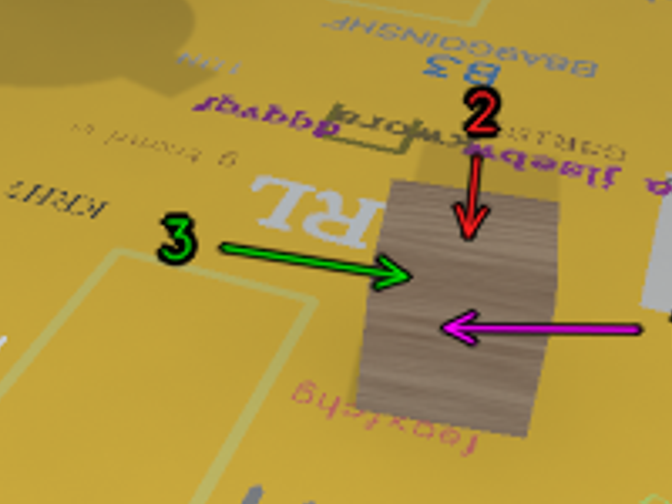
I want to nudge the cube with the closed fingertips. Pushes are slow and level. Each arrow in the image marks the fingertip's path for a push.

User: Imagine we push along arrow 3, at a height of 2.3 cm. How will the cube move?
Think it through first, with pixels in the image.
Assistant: The push goes from [223, 247] to [405, 276].
In the image, it goes mostly right.
The center of mass is at [457, 305]. Projected to the push's height, it's at [464, 264].
The push's line passes below the center of mass.
Pushing right, below the center of mass, turns it counterclockwise.
Answer: It slides, and turns counterclockwise by about 15° (seen from above).
